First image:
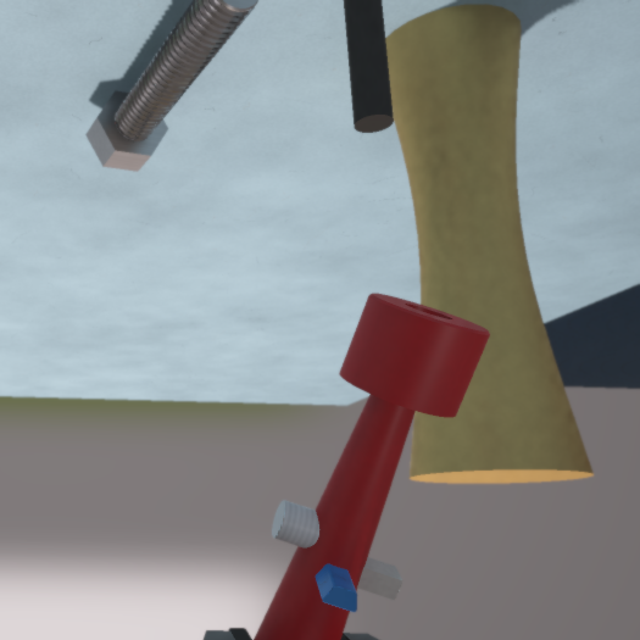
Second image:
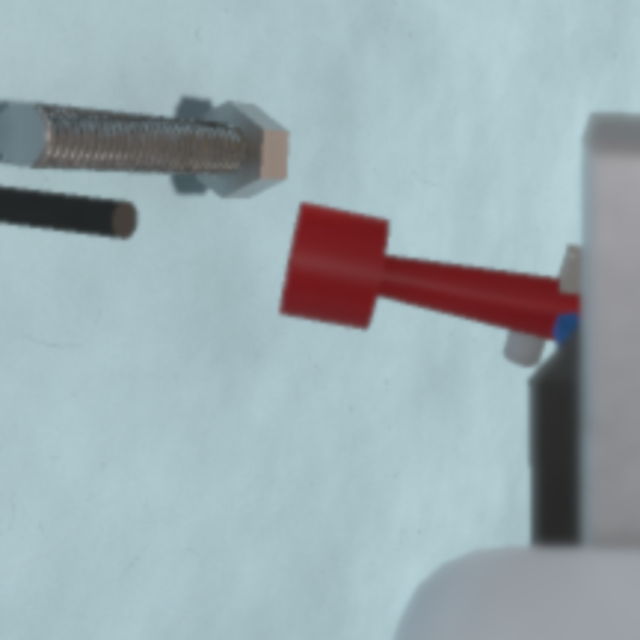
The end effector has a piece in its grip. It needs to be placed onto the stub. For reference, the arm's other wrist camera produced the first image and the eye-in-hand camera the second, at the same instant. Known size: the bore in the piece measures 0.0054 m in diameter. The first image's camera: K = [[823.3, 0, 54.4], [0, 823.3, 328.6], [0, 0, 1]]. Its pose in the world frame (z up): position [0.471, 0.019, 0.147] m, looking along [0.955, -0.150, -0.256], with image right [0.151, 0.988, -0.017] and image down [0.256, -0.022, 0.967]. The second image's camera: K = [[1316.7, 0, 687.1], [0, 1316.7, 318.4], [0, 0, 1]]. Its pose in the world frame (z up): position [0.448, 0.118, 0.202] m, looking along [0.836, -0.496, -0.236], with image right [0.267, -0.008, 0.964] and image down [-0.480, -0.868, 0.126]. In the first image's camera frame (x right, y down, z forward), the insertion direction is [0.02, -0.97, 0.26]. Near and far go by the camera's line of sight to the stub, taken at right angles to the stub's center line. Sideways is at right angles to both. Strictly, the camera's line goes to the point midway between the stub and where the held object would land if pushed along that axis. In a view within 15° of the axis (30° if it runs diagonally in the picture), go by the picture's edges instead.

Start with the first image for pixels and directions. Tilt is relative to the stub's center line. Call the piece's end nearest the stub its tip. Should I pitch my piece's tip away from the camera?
Yes.

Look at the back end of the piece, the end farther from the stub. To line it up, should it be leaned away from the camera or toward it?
Toward it

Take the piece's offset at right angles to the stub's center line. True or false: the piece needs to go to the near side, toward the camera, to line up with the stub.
False

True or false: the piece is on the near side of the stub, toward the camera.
True

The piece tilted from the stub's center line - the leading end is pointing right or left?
right

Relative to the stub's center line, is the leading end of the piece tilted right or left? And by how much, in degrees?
right, 24.9 degrees
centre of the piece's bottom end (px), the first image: [428, 311]
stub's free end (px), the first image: [373, 123]
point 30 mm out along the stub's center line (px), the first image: [393, 338]
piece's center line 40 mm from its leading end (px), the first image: [311, 604]
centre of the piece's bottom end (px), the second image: [289, 257]
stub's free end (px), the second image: [125, 220]
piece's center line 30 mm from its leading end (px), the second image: [534, 305]
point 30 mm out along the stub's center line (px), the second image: [334, 246]
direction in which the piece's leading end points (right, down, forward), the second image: [-0.93, -0.18, -0.31]
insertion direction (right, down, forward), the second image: [-0.96, -0.13, 0.24]
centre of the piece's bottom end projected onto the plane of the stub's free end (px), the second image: [81, 230]
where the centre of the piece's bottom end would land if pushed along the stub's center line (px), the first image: [406, 91]

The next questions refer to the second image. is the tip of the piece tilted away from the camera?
no
